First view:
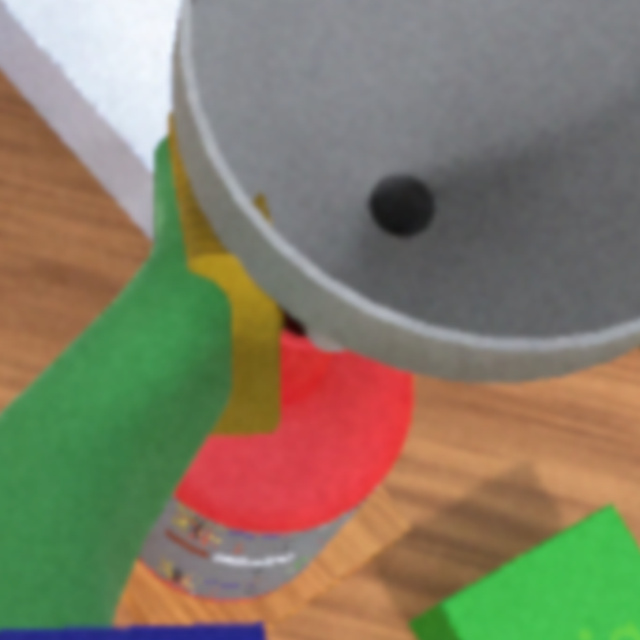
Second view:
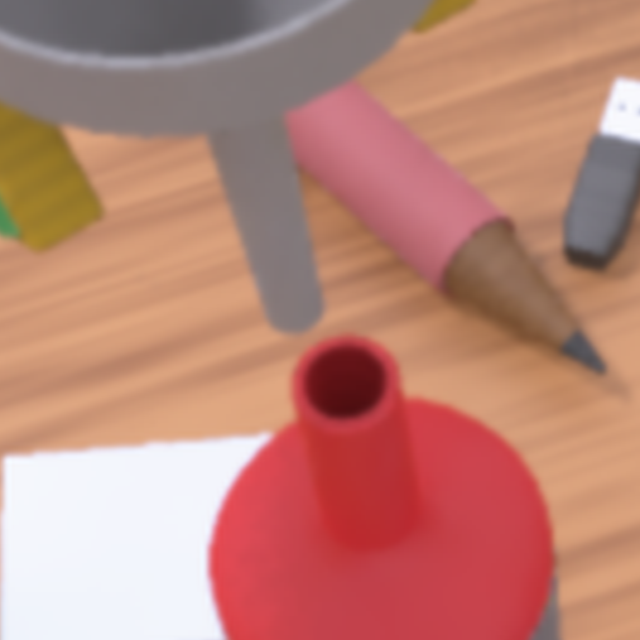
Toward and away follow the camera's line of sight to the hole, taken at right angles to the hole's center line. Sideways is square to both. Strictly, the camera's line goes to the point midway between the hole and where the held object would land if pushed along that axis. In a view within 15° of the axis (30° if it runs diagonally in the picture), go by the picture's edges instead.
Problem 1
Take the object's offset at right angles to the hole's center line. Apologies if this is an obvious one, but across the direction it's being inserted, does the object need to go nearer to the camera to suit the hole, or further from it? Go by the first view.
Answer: further
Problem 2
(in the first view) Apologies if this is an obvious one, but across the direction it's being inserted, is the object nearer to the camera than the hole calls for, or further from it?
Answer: nearer
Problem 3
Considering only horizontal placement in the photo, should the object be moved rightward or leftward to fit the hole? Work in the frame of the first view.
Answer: It should be moved leftward.
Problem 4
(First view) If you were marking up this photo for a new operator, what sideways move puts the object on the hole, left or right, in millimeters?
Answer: Left, 4.0 mm
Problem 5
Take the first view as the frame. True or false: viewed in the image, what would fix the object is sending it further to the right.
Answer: False
